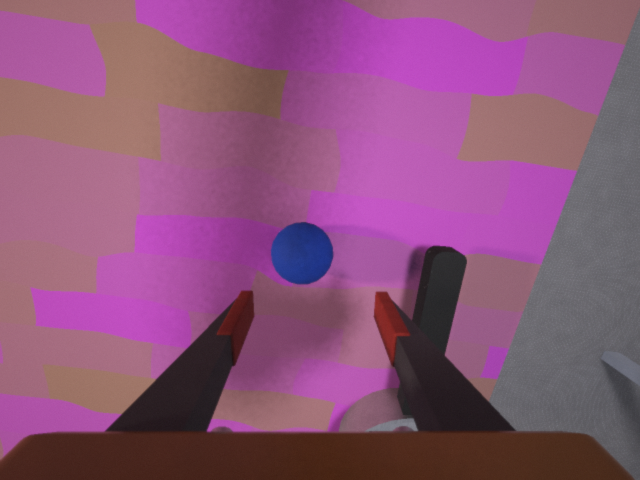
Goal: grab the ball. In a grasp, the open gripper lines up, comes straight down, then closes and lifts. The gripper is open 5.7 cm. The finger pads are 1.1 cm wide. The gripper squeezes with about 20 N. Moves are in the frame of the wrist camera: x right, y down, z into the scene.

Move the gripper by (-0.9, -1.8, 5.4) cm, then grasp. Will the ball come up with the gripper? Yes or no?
Yes

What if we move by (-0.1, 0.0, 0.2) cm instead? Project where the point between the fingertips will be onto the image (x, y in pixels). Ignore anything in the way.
(312, 303)

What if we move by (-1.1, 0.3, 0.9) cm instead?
(293, 306)

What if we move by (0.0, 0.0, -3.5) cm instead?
(312, 325)

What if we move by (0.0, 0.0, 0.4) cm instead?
(313, 302)
